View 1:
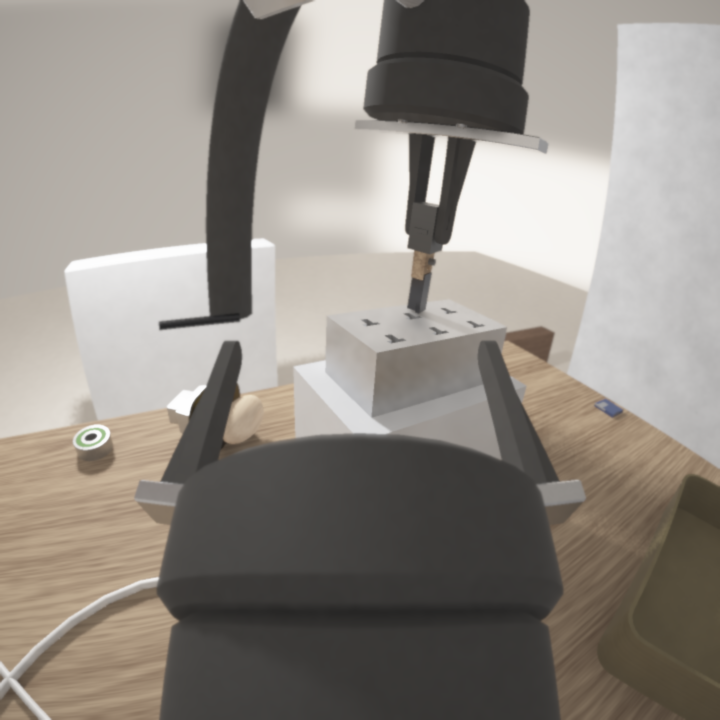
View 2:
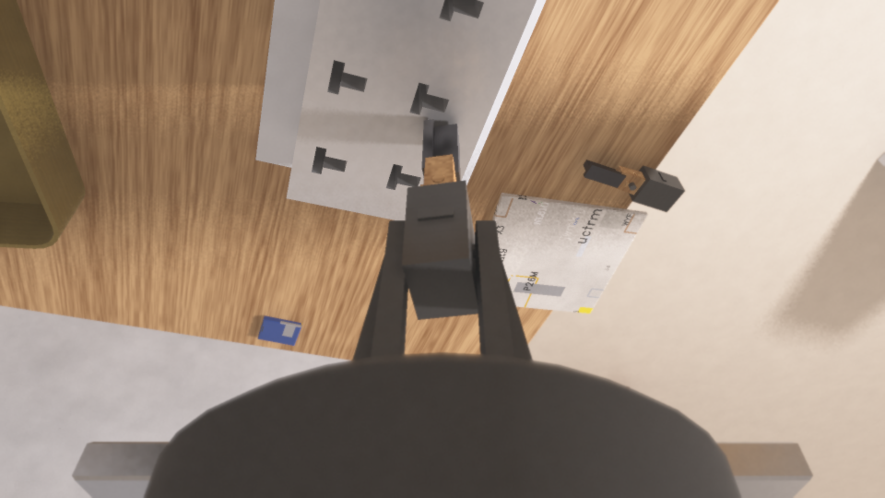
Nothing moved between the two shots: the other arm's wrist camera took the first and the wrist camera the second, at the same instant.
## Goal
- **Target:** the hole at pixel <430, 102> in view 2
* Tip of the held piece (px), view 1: (415,309)
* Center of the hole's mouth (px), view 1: (410,315)
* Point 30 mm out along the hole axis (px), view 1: (416,261)
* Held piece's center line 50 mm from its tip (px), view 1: (429,221)
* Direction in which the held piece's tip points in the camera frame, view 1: [-0.10, 0.88, 0.47]
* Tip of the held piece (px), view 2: (442,131)
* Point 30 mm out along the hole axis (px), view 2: (436,167)
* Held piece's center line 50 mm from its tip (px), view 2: (442,258)
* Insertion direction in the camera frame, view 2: [-0.06, -0.69, 0.72]
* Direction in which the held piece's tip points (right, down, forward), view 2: [0.00, -0.70, 0.72]
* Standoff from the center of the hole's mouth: 0.8 mm
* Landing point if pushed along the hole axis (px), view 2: (442,129)
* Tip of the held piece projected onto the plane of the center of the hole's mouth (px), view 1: (415,311)
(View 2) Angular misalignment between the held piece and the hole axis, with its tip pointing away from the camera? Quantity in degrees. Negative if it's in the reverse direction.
-0.1
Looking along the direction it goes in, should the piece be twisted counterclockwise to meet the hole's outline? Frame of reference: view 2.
No.
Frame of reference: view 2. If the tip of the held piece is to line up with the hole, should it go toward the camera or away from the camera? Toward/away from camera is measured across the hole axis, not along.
Toward
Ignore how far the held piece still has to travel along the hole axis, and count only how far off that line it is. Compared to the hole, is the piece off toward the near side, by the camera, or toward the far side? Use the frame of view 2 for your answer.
Toward the far side, 8.9 mm.
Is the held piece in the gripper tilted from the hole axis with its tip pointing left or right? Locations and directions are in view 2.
Right
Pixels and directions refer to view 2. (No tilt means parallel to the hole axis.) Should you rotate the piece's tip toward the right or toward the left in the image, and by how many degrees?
Toward the left, 3.3°
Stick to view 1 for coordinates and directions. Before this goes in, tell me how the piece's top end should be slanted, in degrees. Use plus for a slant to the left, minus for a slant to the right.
+2.9°
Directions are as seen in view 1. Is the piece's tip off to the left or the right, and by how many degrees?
The left, 2.9°
